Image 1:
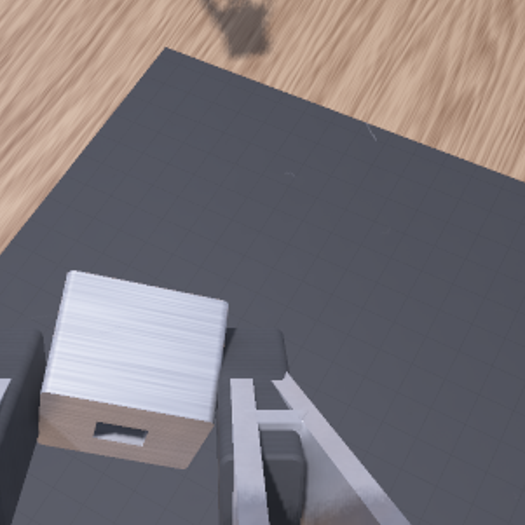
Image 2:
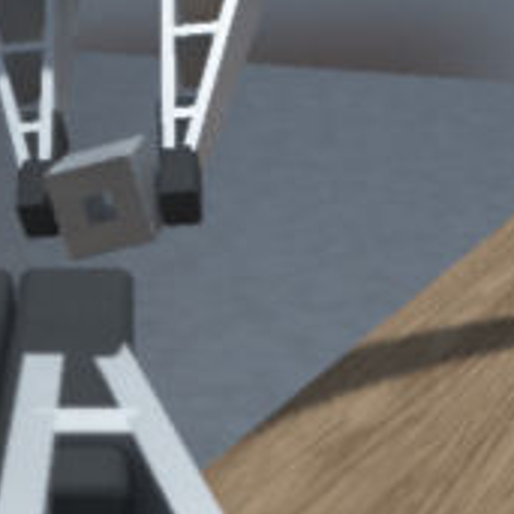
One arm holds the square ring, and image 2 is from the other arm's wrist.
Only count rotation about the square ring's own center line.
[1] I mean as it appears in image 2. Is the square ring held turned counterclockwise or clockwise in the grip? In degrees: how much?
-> counterclockwise, 11 degrees
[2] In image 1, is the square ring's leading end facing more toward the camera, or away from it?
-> away
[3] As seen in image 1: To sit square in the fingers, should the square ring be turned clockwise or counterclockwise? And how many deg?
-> counterclockwise, 11 degrees
